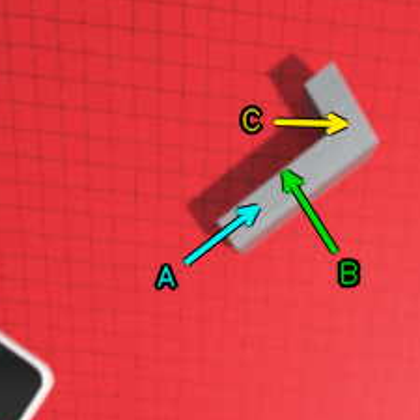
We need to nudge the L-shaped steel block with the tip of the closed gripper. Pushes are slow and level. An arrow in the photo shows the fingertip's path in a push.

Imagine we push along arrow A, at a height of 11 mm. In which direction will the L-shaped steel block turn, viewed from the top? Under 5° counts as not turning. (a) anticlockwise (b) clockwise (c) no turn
c

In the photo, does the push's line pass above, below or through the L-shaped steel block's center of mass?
Through it

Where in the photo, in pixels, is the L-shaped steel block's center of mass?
(303, 171)

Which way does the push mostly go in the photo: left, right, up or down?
right

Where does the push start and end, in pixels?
From (187, 261) to (255, 208)
